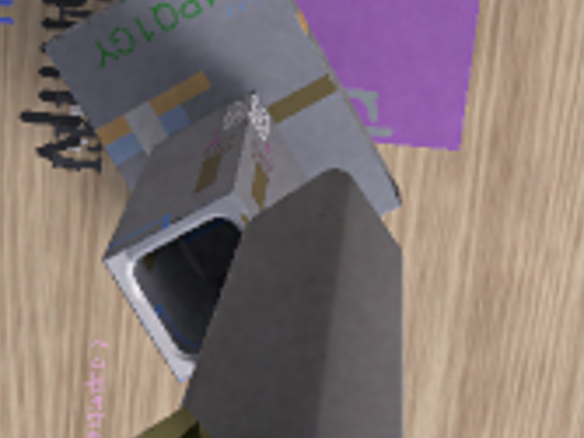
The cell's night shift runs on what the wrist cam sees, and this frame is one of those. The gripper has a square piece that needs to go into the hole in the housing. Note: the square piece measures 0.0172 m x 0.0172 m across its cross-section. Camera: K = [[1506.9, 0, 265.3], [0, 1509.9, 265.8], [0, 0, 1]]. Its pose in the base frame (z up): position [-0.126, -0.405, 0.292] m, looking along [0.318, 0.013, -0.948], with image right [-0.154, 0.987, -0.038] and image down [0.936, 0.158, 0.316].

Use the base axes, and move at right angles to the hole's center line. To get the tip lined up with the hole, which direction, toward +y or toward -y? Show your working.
Move to the right ≈ -15.8 mm, along [-0.03, 1.00, 0.00]
Move further from the camera ≈ 13.8 mm, along [1.00, 0.03, 0.00]
y: -15.8 × 1.0 + 13.8 × 0.03 = -15.4 mm
=> -y

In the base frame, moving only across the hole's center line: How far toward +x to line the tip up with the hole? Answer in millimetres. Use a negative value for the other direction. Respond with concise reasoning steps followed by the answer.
Move to the right ≈ -15.8 mm, along [-0.03, 1.00, 0.00]
Move further from the camera ≈ 13.8 mm, along [1.00, 0.03, 0.00]
x: -15.8 × -0.03 + 13.8 × 1.0 = 14.3 mm
=> 14.3

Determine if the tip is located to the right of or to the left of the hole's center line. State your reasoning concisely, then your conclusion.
Tip at (323, 244), hole at (205, 288)
Gap along the axis ≈ 15.0 mm
Pushed straight in, it lands at (323, 213)
Its miss has a component of 107.6 px to the right
Scale that way ≈ 6.82 px/mm
Offset = 107.6 / 6.82 = 15.8 mm
=> right

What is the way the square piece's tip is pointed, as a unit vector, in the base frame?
[0.01, 0.05, -1.00]

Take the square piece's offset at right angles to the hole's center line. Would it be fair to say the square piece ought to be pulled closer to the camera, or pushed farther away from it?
pushed

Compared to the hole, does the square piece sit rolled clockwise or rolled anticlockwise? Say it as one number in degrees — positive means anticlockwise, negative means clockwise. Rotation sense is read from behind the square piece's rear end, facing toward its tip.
5

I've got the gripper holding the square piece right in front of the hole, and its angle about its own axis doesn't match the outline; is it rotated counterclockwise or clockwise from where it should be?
It's rotated 5° counterclockwise from where it should be.

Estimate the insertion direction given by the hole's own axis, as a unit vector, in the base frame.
[0.00, 0.00, -1.00]

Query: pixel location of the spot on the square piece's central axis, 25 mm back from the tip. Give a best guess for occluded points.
(313, 304)

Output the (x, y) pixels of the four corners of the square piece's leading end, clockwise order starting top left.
(241, 228), (340, 164), (406, 261), (307, 322)

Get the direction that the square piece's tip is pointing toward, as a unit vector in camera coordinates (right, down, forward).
[0.09, -0.30, 0.95]

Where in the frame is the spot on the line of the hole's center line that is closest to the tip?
(197, 324)
